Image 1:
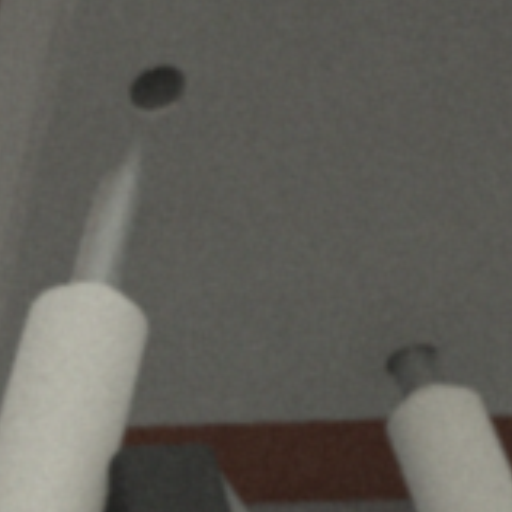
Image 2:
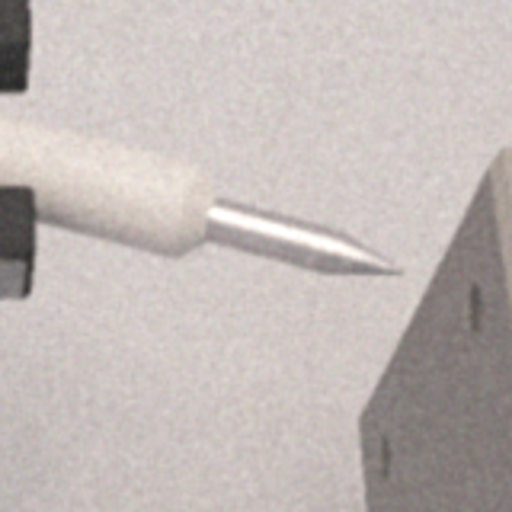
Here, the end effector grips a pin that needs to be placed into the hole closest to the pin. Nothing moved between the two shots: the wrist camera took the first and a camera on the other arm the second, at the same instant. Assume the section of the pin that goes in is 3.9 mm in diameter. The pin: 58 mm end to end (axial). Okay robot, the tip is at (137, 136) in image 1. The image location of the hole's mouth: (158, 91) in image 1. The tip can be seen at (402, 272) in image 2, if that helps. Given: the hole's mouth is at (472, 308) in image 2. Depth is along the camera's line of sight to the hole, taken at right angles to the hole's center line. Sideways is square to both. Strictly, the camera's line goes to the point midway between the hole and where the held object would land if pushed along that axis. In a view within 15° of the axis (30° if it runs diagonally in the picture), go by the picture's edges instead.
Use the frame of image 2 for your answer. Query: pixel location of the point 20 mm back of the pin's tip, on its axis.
(174, 209)

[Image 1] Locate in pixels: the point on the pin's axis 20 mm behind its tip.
(83, 338)

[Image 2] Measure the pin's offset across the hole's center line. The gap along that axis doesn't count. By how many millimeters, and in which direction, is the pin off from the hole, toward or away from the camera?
0.9 mm away from the camera

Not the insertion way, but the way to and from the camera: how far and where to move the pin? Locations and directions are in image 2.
0.9 mm closer to the camera

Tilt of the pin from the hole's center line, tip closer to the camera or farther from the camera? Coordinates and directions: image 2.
closer

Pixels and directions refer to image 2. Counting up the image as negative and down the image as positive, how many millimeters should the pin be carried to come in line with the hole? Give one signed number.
+2.8 mm

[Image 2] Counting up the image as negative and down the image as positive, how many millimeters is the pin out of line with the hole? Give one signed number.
-2.8 mm

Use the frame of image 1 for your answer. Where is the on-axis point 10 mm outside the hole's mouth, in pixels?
(185, 176)

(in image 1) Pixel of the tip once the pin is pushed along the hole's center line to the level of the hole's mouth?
(123, 86)

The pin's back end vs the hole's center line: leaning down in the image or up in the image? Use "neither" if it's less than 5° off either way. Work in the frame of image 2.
up

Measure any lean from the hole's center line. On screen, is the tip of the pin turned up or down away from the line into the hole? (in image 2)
down

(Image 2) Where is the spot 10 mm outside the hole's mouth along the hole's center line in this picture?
(357, 305)

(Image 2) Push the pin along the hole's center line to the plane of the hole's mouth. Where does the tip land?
(469, 274)
